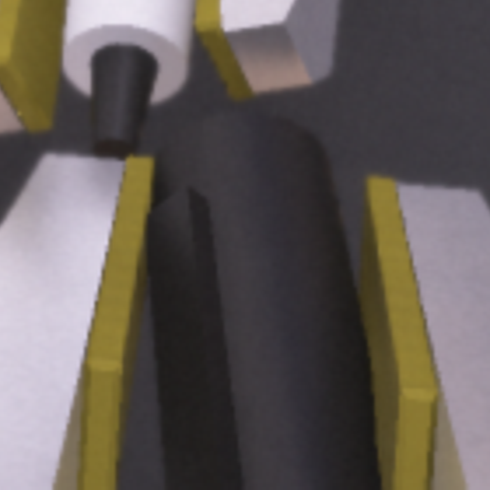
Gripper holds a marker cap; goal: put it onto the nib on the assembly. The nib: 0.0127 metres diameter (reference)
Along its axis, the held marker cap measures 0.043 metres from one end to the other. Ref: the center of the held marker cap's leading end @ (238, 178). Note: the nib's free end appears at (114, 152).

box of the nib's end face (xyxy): [92, 138, 136, 165]
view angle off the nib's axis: 53.8°
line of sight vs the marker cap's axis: 46.7°
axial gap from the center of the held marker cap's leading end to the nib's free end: 1.7 mm
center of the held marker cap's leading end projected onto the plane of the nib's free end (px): (239, 161)
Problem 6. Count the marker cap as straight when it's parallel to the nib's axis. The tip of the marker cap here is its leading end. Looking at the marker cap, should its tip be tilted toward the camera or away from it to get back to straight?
toward
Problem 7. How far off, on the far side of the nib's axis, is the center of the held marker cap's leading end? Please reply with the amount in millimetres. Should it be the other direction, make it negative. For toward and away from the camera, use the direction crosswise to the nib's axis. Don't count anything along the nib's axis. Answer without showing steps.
-0.5
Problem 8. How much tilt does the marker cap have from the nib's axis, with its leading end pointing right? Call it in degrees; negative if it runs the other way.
-8.1
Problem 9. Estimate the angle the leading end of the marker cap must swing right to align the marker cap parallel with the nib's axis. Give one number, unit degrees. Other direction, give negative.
8.1
